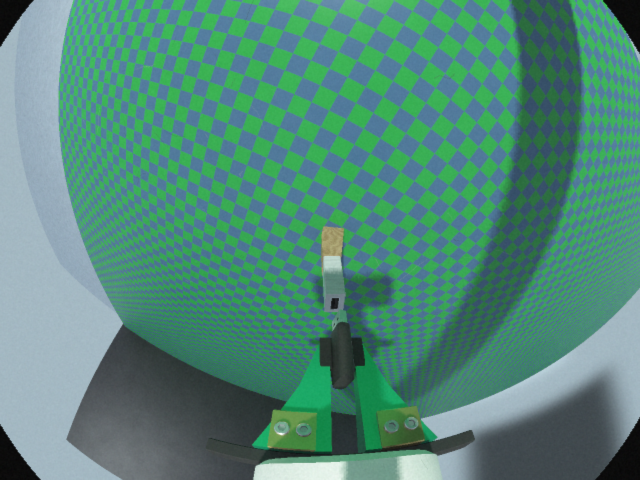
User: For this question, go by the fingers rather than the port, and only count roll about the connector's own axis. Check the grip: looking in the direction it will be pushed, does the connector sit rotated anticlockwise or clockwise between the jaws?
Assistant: It sits rotated clockwise between the jaws.
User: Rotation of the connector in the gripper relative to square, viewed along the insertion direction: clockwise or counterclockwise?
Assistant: Clockwise
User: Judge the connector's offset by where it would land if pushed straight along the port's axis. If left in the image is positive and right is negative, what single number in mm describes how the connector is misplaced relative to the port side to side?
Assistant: -2.0 mm
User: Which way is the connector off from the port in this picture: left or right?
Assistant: right
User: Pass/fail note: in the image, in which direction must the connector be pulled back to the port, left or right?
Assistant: Left
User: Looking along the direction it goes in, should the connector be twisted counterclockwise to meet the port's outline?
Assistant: Yes.
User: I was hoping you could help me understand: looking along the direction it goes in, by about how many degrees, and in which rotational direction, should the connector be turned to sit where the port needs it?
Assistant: 19° counterclockwise
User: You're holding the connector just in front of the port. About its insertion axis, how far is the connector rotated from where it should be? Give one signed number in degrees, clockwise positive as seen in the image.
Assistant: +19°
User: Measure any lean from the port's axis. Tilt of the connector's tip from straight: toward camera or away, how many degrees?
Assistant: Away, 14°
